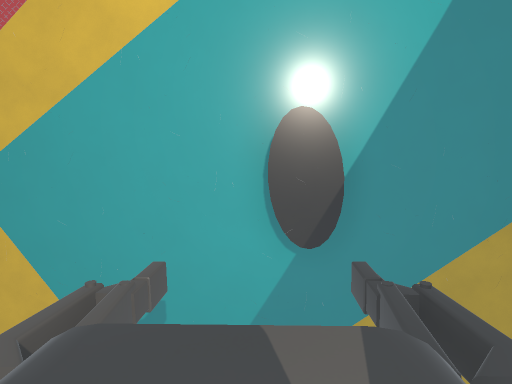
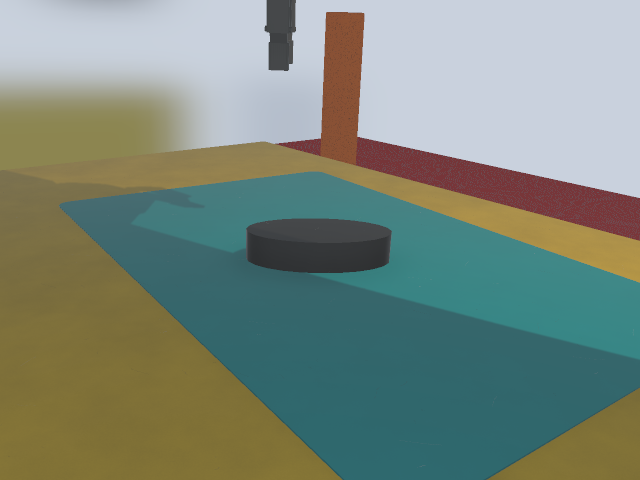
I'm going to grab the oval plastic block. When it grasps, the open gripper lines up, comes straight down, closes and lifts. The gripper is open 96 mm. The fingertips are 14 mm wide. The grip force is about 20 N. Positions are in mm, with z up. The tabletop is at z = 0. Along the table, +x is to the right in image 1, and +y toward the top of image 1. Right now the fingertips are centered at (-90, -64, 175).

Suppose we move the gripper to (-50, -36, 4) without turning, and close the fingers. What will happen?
It's held firmly, and lifts cleanly.

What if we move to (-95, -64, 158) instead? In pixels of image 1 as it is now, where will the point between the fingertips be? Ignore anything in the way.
(250, 266)

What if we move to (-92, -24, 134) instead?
(258, 192)
